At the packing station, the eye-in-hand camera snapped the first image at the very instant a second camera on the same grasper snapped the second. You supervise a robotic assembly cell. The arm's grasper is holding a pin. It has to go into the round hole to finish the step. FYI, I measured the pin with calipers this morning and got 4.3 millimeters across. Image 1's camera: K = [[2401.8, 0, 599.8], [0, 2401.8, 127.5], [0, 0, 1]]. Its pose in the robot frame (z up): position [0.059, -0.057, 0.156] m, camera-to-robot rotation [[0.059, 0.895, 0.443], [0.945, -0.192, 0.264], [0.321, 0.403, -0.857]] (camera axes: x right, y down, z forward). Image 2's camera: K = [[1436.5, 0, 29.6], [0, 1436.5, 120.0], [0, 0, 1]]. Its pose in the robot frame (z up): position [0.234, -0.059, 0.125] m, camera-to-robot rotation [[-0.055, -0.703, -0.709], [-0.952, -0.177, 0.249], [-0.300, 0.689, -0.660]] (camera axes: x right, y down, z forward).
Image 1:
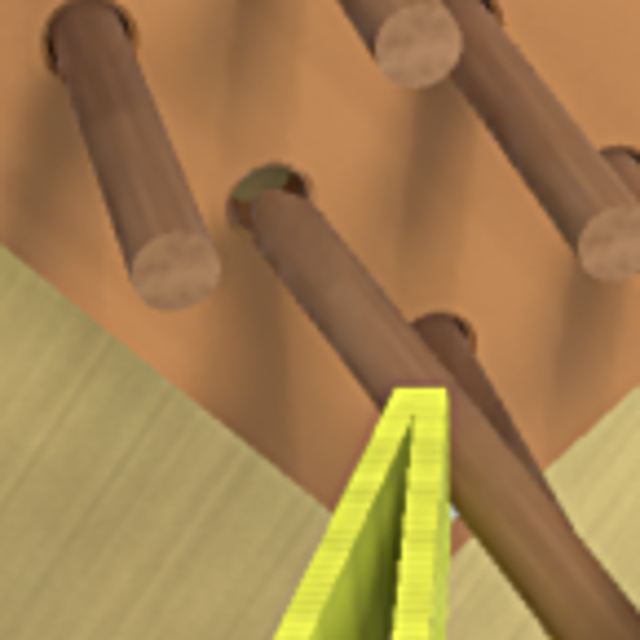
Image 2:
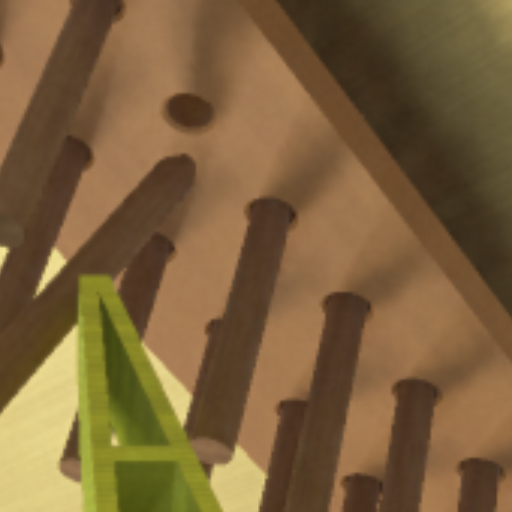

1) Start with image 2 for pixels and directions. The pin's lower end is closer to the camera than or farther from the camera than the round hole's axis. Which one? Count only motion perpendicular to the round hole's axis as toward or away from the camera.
Farther
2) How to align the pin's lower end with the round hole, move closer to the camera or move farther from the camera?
Closer
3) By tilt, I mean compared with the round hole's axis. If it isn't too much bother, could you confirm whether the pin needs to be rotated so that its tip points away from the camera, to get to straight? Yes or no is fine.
No
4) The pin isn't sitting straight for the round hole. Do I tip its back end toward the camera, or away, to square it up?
Away
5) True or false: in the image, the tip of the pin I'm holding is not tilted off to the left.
True
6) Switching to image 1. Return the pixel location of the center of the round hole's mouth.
(271, 203)
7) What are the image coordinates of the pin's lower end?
(267, 203)
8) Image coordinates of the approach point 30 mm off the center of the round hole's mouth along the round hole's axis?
(389, 451)
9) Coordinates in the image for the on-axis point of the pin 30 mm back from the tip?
(516, 523)
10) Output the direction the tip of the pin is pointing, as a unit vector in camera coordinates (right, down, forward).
[-0.52, -0.54, 0.66]
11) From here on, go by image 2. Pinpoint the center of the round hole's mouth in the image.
(188, 114)
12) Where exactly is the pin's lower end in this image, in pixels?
(186, 163)
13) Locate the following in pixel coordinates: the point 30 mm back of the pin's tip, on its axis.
(38, 331)
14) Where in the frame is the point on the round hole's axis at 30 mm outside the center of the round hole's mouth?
(111, 345)
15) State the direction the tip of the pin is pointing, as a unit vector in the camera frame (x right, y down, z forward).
[0.51, -0.46, 0.73]
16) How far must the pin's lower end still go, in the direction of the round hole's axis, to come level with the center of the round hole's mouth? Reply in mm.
4.5 mm
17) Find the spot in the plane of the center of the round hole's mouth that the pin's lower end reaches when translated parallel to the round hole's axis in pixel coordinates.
(196, 132)
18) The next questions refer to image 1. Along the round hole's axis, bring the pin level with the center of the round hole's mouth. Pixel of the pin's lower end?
(253, 171)
